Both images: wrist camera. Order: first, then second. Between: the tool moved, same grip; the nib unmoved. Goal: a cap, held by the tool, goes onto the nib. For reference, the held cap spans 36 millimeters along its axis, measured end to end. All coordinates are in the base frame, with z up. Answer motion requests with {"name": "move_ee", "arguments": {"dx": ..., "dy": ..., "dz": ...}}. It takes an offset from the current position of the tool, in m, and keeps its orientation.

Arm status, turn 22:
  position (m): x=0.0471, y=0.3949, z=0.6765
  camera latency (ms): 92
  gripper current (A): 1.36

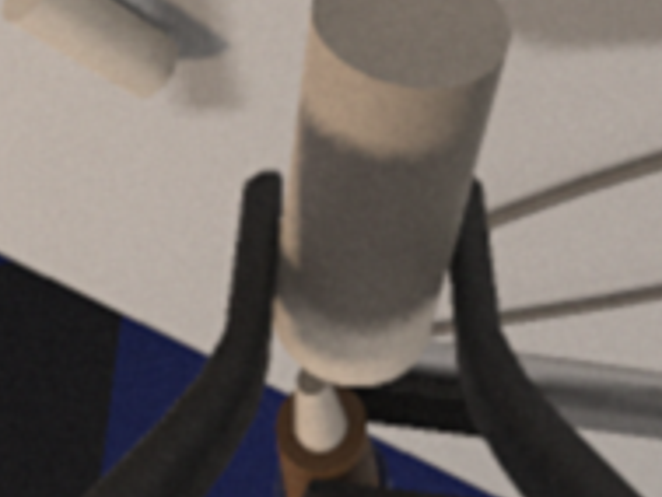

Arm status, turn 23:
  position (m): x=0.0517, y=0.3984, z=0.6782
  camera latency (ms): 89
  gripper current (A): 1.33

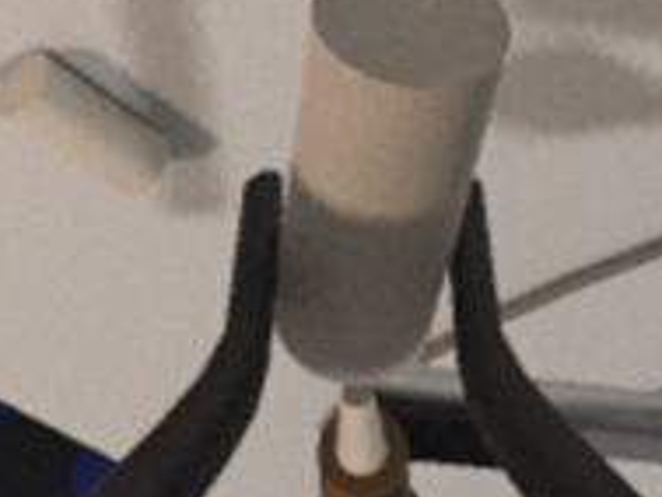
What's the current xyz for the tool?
x=0.0517, y=0.3984, z=0.6782
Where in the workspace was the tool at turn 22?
x=0.0471, y=0.3949, z=0.6765
